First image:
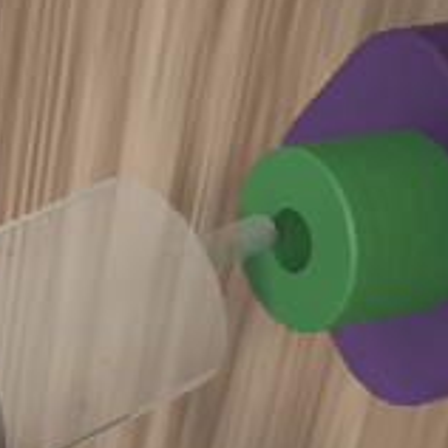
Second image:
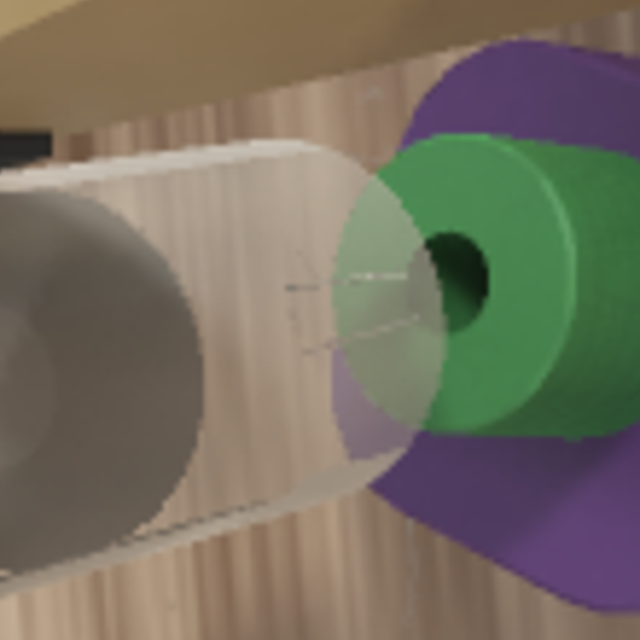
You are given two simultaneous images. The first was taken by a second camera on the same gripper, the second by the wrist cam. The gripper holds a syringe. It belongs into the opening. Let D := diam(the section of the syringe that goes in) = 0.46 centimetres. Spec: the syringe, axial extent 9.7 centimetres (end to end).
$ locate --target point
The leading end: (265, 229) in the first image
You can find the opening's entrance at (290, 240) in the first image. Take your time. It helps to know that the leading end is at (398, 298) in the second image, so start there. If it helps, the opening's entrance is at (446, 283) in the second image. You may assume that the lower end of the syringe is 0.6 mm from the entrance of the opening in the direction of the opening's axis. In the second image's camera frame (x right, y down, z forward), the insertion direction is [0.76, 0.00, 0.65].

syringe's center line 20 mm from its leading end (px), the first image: (118, 298)
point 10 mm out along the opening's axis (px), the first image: (211, 255)
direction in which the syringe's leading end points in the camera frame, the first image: [0.85, -0.39, 0.35]
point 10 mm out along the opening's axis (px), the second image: (350, 275)
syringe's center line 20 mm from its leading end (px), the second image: (243, 331)
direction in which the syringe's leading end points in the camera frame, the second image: [0.64, -0.15, 0.76]
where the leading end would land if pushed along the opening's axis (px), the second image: (403, 298)
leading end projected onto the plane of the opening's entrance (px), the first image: (269, 228)

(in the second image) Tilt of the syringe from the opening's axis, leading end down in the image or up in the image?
up

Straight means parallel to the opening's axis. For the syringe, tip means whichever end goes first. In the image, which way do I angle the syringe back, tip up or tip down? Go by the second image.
Tip down

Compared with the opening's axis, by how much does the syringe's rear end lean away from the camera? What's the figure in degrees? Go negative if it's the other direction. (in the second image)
-10.3

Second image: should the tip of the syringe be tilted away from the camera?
no

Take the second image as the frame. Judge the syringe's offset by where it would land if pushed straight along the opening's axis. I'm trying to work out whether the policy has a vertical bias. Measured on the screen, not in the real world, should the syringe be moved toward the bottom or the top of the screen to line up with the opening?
Top

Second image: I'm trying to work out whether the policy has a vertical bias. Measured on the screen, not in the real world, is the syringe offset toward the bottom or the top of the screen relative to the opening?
Bottom

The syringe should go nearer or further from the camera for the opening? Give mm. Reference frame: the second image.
Nearer, 3.4 mm.

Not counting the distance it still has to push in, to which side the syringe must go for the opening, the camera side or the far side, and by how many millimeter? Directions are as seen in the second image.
To the camera side, 3.4 mm.
